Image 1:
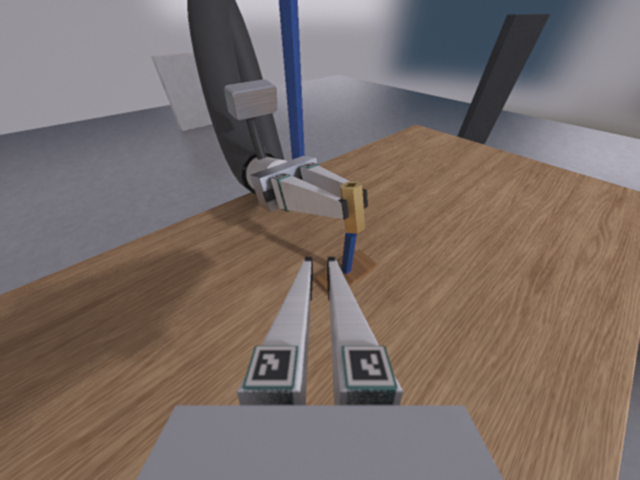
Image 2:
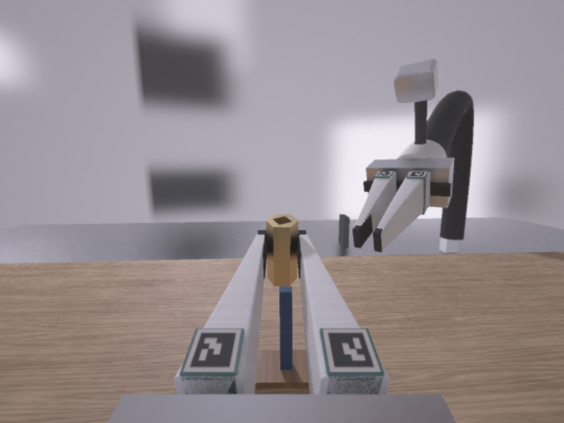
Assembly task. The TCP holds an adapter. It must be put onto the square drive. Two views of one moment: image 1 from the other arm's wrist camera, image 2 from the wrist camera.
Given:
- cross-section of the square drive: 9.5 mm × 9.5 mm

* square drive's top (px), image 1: (351, 233)
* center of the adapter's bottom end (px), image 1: (355, 228)
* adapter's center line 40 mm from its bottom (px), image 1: (351, 193)
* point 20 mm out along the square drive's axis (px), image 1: (353, 219)
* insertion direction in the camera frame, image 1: [0.00, 0.71, 0.70]
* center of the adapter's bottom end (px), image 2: (282, 278)
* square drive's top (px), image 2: (285, 289)
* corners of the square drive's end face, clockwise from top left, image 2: (279, 286), (291, 286), (292, 292), (279, 292)
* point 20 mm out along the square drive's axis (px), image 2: (285, 263)
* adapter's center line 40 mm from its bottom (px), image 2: (282, 231)
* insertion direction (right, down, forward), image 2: [0.01, 0.99, 0.17]
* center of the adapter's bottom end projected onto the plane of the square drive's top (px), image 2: (282, 287)
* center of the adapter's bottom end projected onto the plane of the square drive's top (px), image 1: (354, 233)
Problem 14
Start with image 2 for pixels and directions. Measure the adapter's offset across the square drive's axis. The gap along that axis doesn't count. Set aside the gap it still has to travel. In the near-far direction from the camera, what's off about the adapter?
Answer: It's too far from the camera.
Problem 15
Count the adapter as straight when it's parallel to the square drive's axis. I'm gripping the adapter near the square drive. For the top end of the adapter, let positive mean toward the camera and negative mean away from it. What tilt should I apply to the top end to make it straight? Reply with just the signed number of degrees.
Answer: -15
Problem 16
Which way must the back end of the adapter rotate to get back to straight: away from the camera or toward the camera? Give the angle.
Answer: Away from the camera, 15°
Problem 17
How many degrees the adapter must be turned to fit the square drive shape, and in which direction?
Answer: 28° clockwise
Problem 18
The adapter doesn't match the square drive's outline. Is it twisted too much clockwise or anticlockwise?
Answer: anticlockwise
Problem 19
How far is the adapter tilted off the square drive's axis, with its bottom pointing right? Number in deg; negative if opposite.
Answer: -1
